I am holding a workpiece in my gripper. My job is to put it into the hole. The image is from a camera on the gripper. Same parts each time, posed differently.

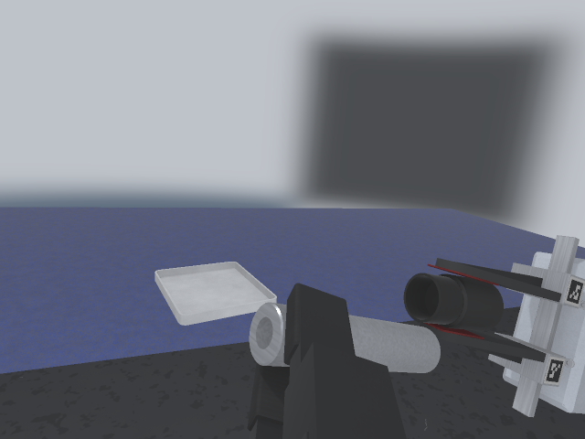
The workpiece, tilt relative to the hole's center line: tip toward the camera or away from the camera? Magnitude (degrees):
Away, 8°
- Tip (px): [420, 349]
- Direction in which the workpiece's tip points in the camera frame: [0.80, 0.26, 0.55]

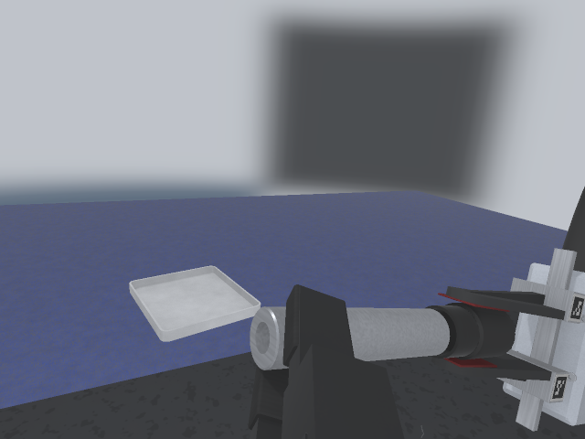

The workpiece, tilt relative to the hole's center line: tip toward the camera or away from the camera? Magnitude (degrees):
0°
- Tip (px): [430, 331]
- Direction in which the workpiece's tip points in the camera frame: [0.85, 0.13, 0.52]

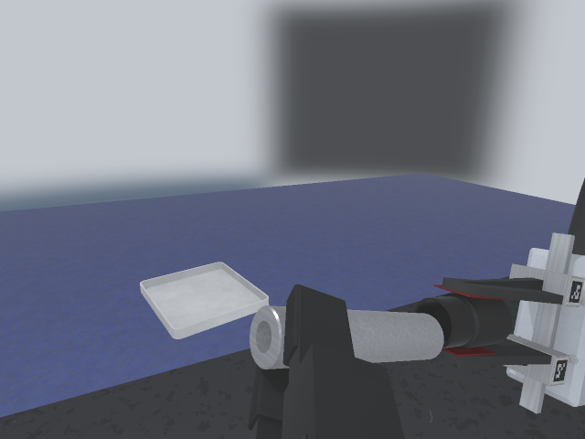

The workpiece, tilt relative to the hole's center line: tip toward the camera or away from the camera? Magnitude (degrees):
Away, 5°
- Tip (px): [424, 336]
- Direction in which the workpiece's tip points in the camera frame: [0.82, 0.17, 0.55]
